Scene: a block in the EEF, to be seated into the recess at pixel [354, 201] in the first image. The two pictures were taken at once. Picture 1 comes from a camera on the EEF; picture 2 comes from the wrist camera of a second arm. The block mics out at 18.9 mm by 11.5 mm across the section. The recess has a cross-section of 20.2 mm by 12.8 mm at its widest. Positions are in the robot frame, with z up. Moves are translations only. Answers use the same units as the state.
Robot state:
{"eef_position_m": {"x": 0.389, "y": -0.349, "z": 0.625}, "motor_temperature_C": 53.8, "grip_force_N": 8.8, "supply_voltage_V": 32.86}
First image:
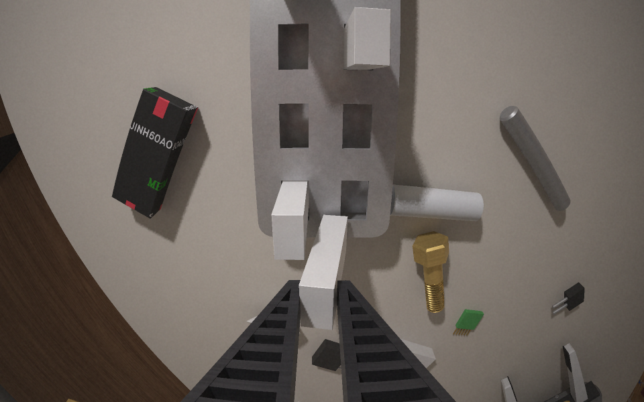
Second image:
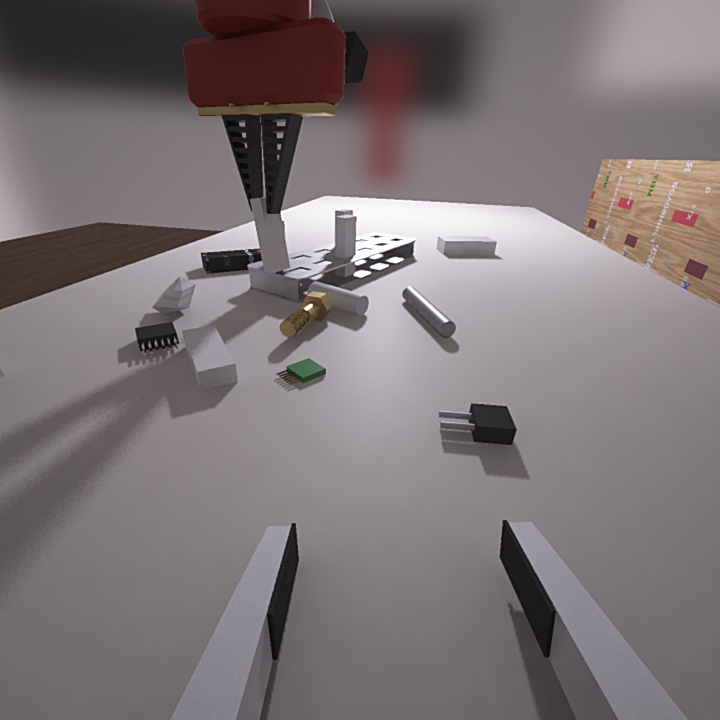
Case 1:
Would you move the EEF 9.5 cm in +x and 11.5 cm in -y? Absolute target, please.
{"x": 0.484, "y": -0.464, "z": 0.625}
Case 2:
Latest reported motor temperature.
53.8 C
